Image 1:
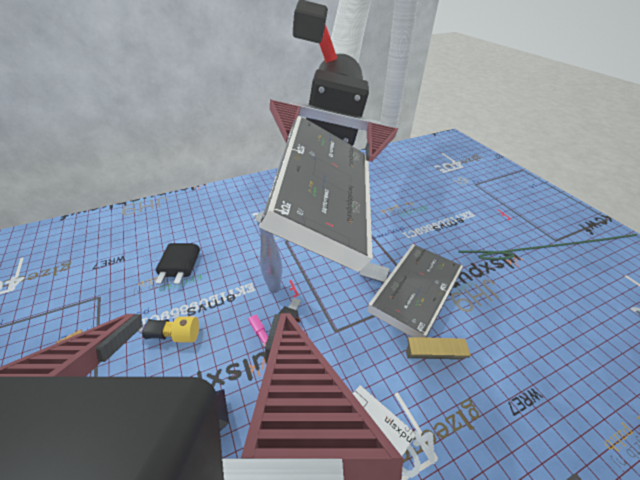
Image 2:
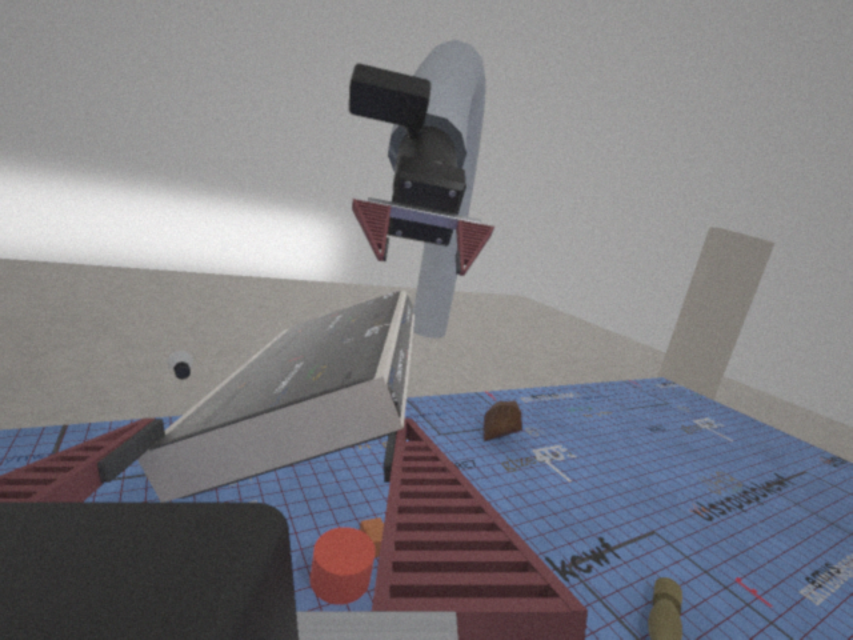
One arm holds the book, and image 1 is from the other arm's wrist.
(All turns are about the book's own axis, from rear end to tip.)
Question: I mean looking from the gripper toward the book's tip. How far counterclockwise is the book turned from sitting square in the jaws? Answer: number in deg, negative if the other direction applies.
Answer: +19

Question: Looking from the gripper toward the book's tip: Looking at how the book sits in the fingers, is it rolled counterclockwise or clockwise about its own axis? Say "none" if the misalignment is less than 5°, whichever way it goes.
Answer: Counterclockwise

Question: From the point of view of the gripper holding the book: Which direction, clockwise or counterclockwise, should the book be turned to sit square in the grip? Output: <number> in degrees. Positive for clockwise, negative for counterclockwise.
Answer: +19

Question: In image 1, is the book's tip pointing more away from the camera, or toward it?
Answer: Toward

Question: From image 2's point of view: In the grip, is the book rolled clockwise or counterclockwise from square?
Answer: Counterclockwise
